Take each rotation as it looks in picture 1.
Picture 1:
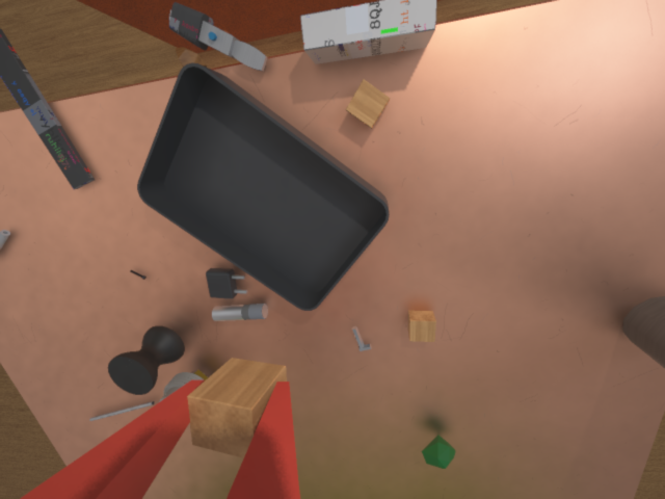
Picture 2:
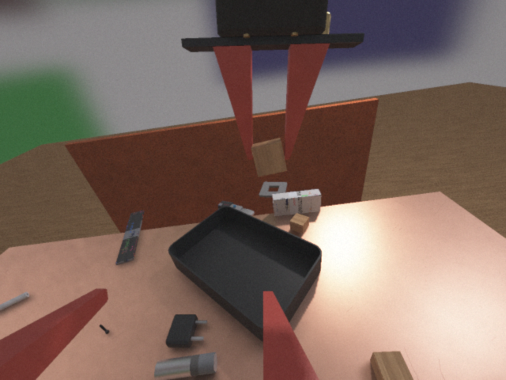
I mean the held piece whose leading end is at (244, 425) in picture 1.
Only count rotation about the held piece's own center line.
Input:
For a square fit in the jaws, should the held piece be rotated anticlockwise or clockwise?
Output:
anticlockwise

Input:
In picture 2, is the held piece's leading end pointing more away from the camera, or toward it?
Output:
toward

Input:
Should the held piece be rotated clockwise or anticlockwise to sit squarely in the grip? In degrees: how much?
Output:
13 degrees anticlockwise
